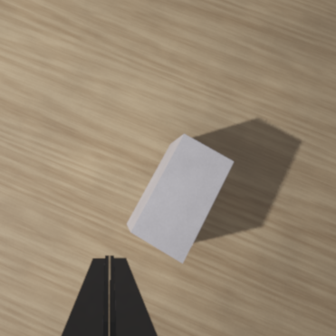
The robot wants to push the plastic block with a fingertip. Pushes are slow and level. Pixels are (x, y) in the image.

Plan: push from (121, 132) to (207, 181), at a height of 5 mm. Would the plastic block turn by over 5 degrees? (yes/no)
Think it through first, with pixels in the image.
In the image, it goes mostly right.
The center of mass is at (175, 195). Projected to the push's height, it's at (170, 194).
The push's line passes above the center of mass.
Pushing right, above the center of mass, turns it clockwise.
Answer: yes
